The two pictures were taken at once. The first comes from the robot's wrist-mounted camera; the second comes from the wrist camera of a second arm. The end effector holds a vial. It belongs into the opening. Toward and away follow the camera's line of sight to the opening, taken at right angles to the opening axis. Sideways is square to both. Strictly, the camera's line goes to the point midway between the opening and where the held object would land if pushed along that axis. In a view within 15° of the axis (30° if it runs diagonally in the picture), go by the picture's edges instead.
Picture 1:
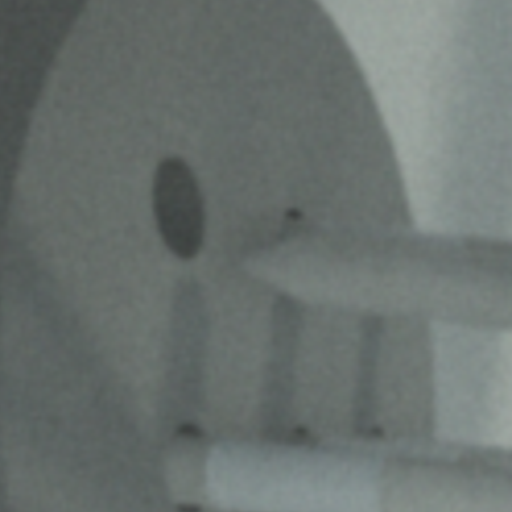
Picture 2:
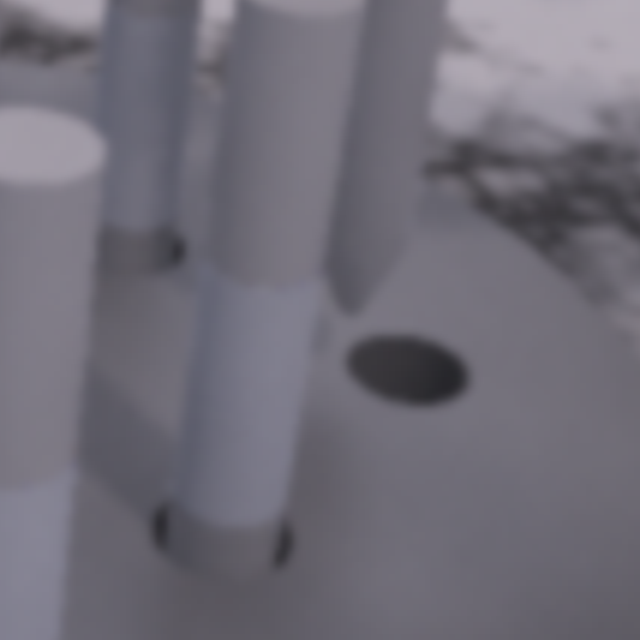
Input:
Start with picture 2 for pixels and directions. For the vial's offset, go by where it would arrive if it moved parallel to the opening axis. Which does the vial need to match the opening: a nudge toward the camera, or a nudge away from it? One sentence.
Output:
It needs a nudge away from the camera.

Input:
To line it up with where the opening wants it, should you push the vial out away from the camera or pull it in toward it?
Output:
Push out

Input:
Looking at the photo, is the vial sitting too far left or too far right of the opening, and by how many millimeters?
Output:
Too far left, 6 mm

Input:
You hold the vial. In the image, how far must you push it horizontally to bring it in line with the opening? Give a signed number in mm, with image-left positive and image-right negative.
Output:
-6 mm

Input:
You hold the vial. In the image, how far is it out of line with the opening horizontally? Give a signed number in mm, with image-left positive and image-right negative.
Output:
+6 mm
